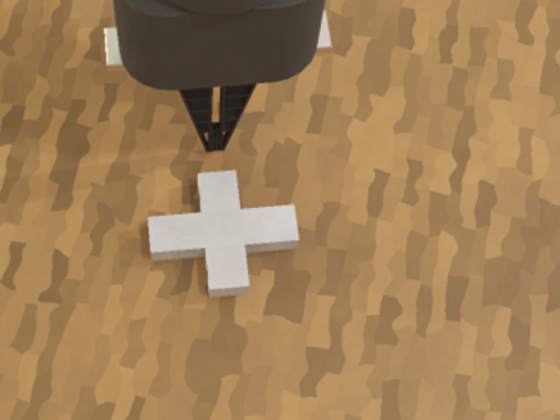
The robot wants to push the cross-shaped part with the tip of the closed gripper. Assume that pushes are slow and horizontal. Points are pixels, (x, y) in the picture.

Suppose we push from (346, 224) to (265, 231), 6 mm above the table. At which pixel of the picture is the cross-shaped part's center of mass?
(222, 232)

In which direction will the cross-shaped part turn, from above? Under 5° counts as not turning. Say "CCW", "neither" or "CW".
neither
